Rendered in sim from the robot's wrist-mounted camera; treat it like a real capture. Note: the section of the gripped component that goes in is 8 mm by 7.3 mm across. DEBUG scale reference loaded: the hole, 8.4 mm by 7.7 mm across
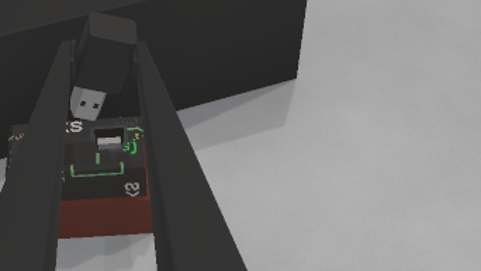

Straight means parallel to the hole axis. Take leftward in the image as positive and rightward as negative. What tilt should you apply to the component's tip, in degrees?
-19.6°
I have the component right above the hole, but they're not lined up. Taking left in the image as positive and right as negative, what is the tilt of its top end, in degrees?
-19.6°
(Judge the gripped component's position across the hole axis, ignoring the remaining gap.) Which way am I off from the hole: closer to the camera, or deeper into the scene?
Deeper into the scene.
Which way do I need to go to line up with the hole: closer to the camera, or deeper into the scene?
Closer to the camera.
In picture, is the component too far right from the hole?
No
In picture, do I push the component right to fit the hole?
Yes
